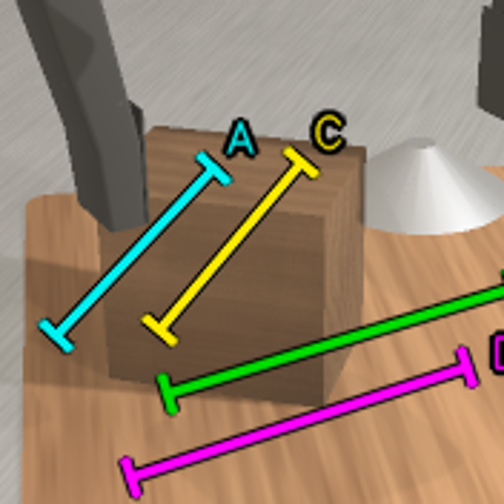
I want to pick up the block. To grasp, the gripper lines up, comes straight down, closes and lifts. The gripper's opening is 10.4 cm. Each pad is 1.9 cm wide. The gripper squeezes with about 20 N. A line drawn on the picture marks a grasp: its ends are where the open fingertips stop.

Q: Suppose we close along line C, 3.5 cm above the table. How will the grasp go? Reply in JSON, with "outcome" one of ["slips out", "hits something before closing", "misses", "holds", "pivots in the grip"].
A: {"outcome": "holds"}
